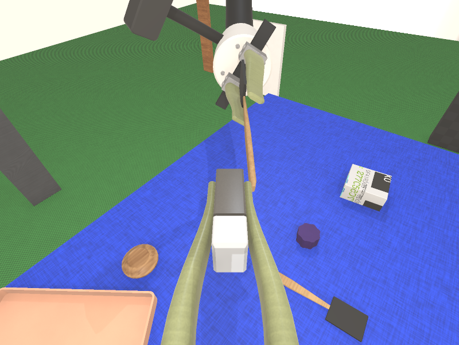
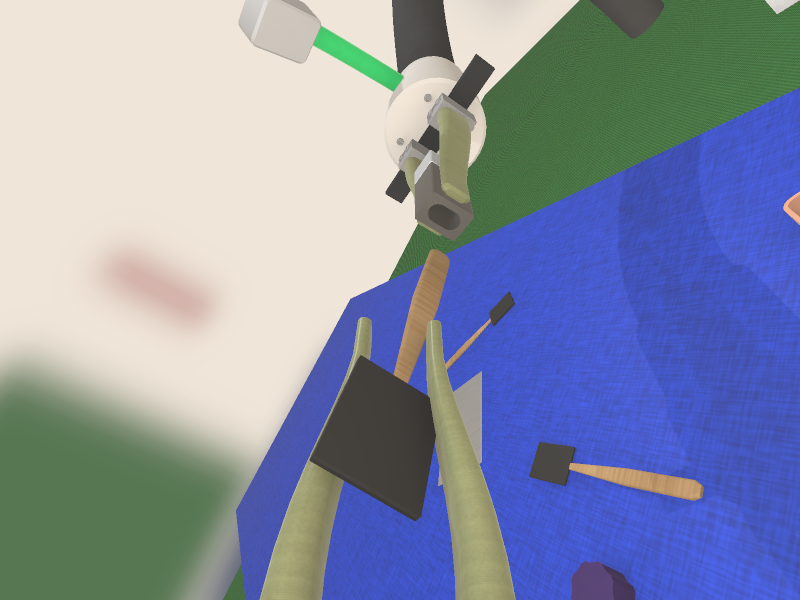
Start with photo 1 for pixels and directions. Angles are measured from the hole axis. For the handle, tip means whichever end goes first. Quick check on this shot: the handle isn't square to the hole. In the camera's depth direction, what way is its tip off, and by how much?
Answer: Away from the camera, 14°
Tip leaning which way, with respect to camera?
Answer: Away from the camera.
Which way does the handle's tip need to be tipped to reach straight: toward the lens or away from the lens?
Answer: Toward the lens, by 14°.
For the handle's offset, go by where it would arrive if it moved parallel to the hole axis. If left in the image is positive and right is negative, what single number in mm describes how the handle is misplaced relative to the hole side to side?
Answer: -15.2 mm
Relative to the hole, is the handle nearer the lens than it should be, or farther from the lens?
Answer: Farther
